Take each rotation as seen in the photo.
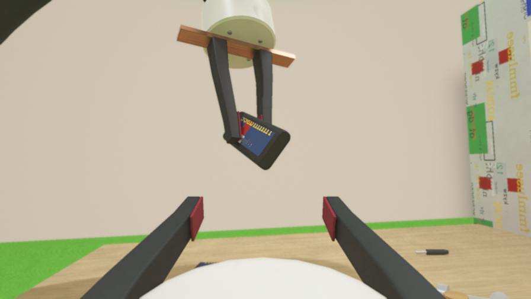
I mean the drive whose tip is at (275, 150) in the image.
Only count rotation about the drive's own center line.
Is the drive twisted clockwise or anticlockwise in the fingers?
clockwise
